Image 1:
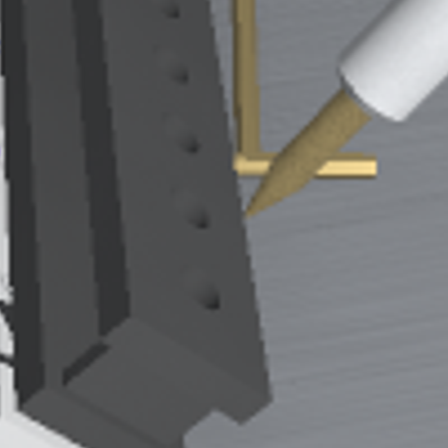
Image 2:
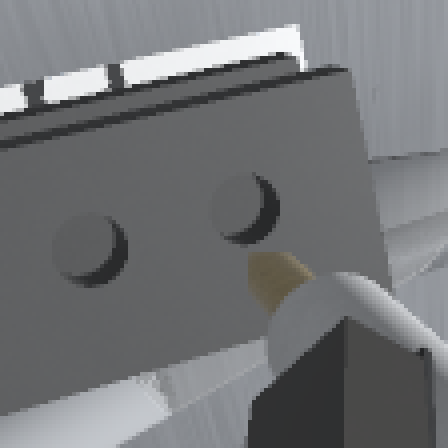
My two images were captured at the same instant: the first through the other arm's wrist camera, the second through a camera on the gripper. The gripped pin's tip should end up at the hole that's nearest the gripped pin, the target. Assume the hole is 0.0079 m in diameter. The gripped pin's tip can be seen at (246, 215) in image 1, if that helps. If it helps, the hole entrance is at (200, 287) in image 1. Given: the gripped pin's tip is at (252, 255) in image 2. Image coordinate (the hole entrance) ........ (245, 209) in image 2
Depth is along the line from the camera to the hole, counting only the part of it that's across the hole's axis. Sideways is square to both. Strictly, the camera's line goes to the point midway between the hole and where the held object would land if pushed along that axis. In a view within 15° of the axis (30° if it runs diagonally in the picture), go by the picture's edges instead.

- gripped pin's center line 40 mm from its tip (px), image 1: (440, 17)
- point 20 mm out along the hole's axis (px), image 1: (301, 204)
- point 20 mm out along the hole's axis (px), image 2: (309, 243)
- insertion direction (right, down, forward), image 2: [-0.49, -0.26, 0.83]
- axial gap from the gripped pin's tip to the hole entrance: 12 mm
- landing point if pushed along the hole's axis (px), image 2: (218, 234)
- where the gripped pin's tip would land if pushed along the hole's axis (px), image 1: (188, 263)

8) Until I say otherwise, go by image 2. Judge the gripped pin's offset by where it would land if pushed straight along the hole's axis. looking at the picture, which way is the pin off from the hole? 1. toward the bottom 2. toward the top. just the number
1

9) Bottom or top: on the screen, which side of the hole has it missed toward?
bottom

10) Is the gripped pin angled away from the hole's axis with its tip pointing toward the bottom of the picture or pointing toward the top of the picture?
up

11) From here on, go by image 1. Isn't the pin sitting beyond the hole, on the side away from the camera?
Yes

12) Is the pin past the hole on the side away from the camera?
Yes
